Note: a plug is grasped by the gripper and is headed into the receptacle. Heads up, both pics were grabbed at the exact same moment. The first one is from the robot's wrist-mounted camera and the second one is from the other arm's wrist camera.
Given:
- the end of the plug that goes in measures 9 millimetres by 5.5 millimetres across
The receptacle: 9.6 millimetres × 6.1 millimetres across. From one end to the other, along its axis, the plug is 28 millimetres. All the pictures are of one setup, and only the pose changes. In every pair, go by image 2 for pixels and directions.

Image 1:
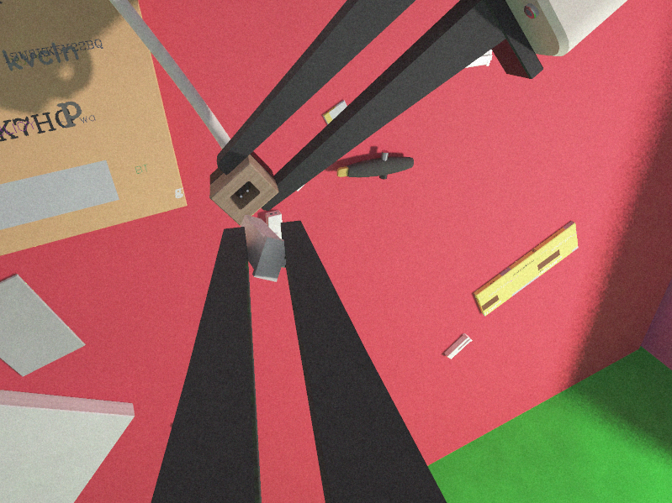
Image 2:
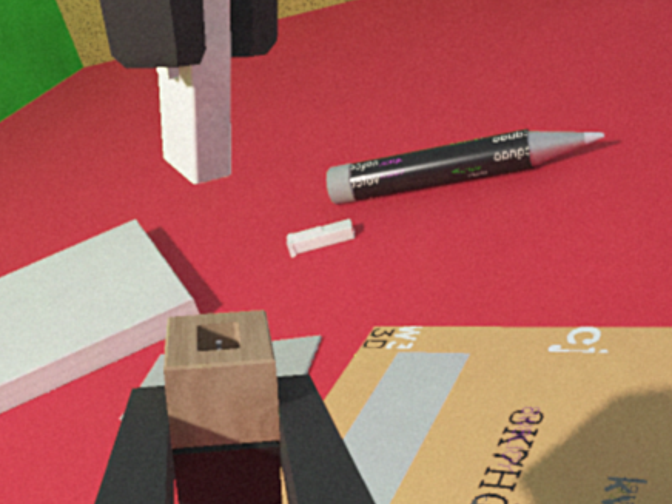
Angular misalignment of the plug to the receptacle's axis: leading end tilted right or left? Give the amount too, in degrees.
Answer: left, 3°
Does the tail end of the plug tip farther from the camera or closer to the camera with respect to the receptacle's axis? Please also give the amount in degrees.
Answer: closer, 14°
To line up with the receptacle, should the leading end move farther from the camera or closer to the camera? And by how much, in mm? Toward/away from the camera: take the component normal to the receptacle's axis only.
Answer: closer, 1.1 mm
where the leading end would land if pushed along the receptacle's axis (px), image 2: (210, 333)

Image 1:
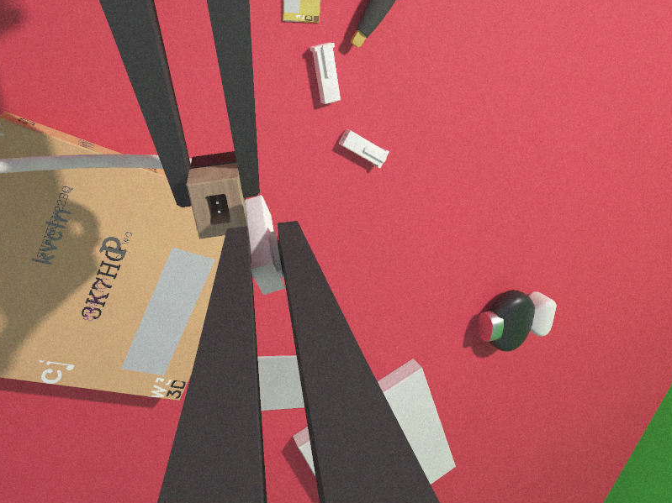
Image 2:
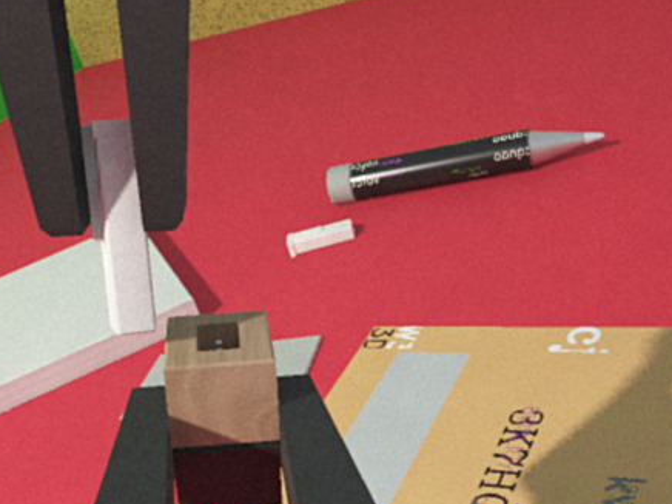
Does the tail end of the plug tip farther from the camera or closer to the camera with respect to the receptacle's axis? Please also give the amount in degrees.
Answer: farther, 14°
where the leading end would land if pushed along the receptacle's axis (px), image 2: (135, 340)

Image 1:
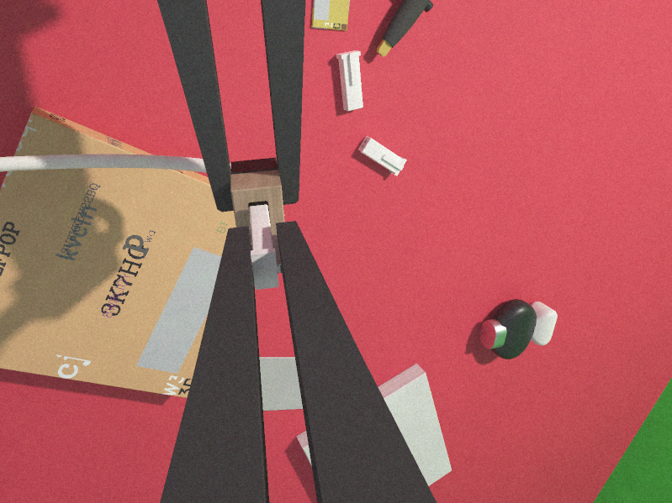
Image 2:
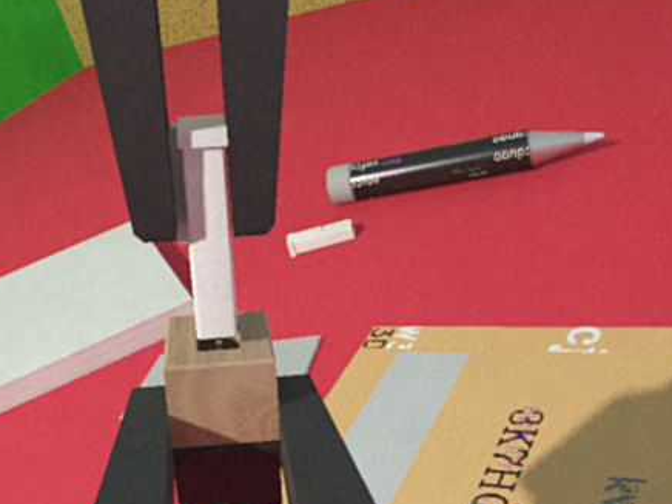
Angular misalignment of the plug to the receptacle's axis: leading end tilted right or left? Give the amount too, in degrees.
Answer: 0°
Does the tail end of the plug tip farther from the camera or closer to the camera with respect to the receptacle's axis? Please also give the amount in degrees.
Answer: 0°
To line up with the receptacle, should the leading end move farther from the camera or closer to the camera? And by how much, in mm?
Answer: 0.0 mm
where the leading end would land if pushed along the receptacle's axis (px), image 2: (218, 336)

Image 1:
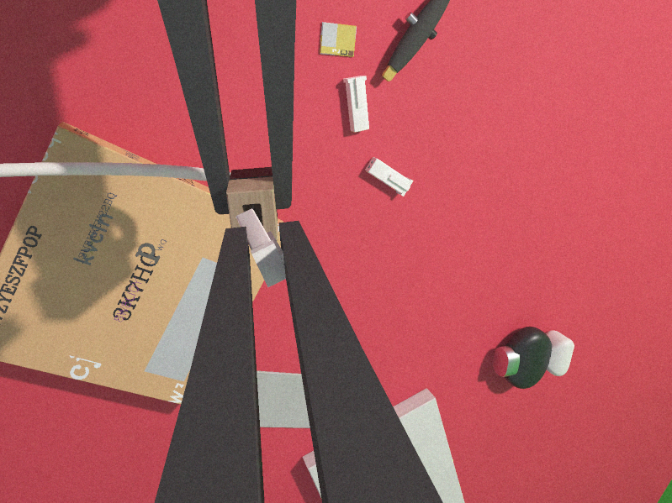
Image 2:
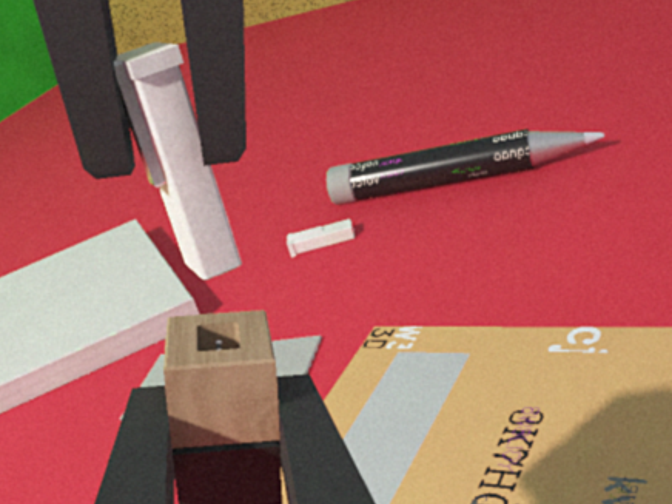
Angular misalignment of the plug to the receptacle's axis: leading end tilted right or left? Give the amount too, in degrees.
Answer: right, 13°
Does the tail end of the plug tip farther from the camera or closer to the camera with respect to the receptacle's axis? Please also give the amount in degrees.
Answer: closer, 2°
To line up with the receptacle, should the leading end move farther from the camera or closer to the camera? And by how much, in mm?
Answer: farther, 3.0 mm
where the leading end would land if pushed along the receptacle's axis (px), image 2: (219, 344)
